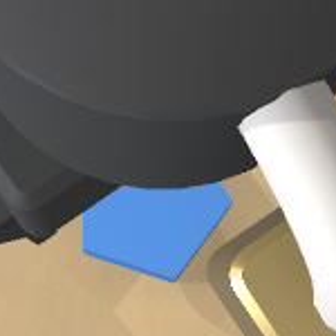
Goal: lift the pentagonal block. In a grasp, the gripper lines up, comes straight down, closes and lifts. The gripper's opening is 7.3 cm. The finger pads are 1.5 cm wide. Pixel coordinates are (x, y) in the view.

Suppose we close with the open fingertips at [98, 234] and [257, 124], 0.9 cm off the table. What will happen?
A finger hits the pentagonal block on the way in.
